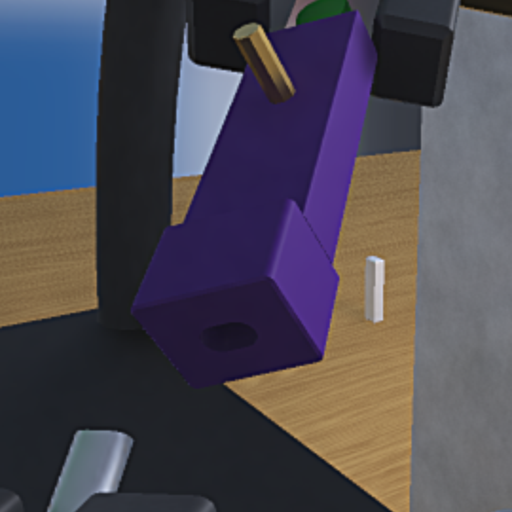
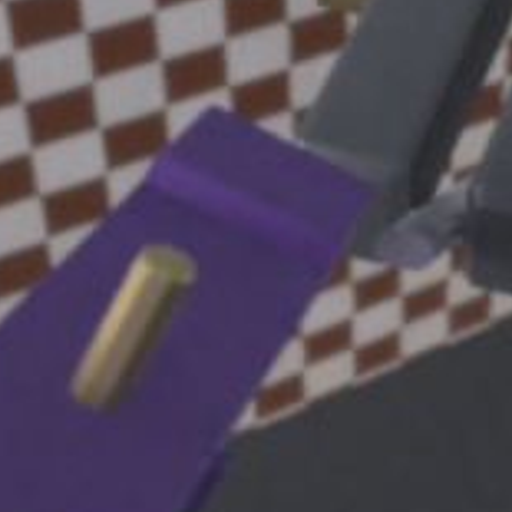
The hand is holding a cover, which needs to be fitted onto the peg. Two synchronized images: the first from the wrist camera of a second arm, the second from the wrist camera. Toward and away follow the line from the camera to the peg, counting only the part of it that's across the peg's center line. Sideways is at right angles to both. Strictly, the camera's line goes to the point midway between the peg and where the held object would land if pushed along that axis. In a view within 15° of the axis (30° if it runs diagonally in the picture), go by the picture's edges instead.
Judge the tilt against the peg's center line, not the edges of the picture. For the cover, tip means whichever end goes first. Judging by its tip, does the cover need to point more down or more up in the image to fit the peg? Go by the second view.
down
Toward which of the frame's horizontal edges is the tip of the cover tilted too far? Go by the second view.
Toward the top edge
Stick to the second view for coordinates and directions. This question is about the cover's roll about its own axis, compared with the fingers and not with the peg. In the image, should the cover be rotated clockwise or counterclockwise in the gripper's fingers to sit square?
counterclockwise
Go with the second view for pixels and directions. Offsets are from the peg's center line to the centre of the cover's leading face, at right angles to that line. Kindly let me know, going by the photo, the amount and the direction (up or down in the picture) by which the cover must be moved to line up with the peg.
Down, 8.8 mm
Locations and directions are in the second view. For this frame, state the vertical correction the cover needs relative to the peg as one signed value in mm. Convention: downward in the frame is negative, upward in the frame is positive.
-8.8 mm
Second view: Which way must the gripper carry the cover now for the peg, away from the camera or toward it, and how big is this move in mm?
Toward the camera, 5.0 mm.
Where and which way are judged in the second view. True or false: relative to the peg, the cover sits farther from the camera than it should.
True
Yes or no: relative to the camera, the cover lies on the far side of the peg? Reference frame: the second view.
Yes
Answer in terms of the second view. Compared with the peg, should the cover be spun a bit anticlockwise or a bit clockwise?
anticlockwise
